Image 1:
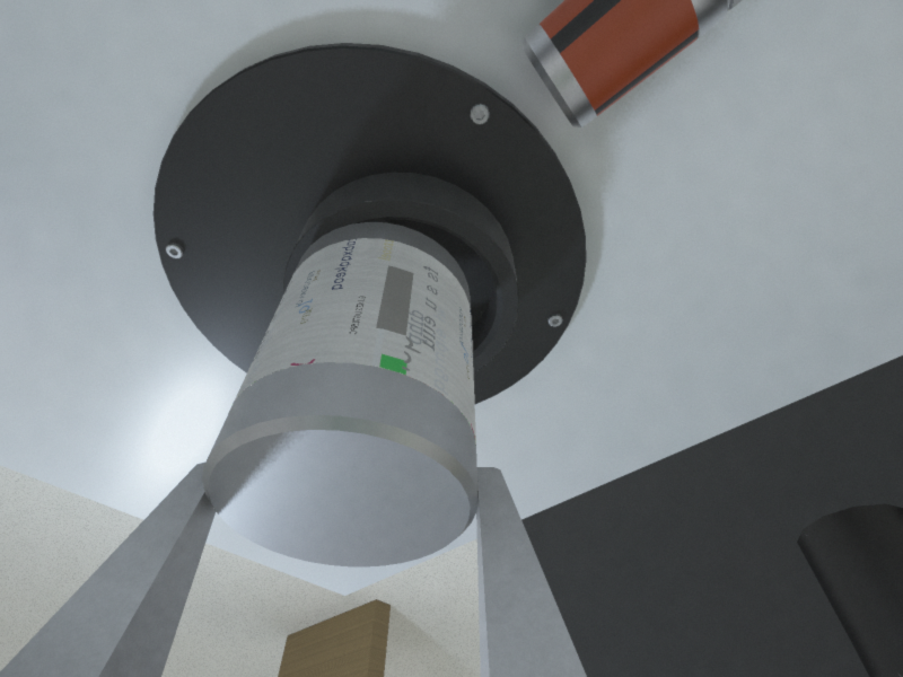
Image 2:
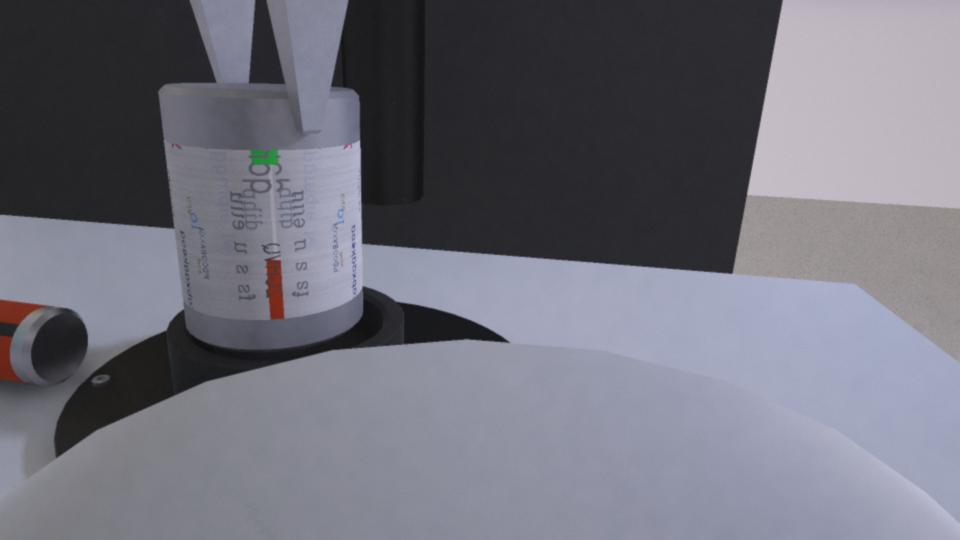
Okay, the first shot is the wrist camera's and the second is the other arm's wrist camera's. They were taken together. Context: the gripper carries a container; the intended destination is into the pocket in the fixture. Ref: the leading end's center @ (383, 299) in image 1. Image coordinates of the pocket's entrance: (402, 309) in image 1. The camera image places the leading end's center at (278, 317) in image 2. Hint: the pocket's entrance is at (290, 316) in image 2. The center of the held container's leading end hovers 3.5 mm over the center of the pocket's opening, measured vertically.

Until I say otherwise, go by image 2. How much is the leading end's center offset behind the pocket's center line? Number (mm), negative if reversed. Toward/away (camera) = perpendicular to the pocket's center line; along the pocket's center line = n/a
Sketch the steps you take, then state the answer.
Image 2: leading end at (278, 317), pocket at (290, 316)
Image 1: leading end at (383, 299), pocket at (402, 309)
Let g be the gap along the axis, d the offset away from image 2's camera, and s the offset to the right in image 2
s ≈ -4.8 mm
In image 2 it looks 0.0 mm out along the axis: 0.93 g + 0.38 d = 0.0
In image 1 it looks -7.4 mm across the axis (right is positive): 0.98 d - 0.19 s = -7.4
Solving: g = 3.5 mm, d = -8.5 mm
Answer: -8.5
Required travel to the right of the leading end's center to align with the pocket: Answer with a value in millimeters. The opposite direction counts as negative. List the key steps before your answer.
Leading end at (278, 317), pocket at (290, 316)
Gap along the axis ≈ 3.5 mm
Pushed straight in, it lands at (278, 326)
Its miss has a component of 12.8 px to the left
Scale that way ≈ 2.68 px/mm
Offset = 12.8 / 2.68 = 4.8 mm
Answer: 4.8
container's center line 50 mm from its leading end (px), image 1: (363, 401)
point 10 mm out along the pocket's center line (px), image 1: (400, 326)
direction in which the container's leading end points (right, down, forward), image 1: [0.01, -0.65, 0.76]
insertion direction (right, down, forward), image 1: [0.01, -0.65, 0.76]
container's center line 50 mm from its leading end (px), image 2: (269, 187)
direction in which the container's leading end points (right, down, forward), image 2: [-0.04, 0.95, 0.32]
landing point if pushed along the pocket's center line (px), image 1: (384, 293)
